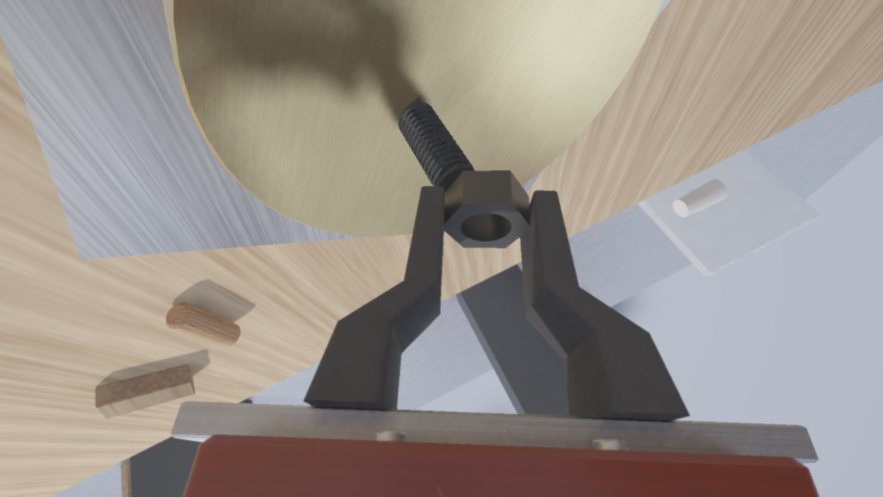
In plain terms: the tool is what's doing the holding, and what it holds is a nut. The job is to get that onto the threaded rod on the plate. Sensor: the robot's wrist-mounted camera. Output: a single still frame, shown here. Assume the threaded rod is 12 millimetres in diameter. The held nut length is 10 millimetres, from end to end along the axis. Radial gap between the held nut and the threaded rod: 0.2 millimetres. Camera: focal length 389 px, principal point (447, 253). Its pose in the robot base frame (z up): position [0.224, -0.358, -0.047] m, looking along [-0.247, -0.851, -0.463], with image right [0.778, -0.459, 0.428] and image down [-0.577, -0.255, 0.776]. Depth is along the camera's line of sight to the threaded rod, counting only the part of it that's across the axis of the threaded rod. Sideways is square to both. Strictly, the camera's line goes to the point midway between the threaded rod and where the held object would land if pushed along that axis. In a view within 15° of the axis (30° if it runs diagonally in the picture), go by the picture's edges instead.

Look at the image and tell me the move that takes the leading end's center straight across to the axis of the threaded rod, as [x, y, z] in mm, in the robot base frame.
[-4.2, 2.6, 0.0]
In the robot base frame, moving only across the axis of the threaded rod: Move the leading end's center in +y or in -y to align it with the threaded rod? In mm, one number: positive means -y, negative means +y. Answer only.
-3
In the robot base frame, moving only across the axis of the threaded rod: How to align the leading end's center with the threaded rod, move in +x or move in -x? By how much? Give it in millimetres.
-x, 4 mm
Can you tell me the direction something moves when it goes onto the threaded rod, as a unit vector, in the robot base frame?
[0.00, 0.00, -1.00]
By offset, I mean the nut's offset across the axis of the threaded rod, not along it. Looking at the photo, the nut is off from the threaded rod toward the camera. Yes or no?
No
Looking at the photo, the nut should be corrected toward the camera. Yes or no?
Yes
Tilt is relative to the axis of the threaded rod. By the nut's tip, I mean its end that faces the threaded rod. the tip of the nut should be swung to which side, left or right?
left
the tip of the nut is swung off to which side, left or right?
right
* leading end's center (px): (485, 195)
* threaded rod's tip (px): (457, 183)
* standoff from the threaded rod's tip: 6 mm
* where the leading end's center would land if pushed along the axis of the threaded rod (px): (473, 177)
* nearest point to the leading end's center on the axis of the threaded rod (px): (468, 201)
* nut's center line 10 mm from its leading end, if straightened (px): (504, 223)
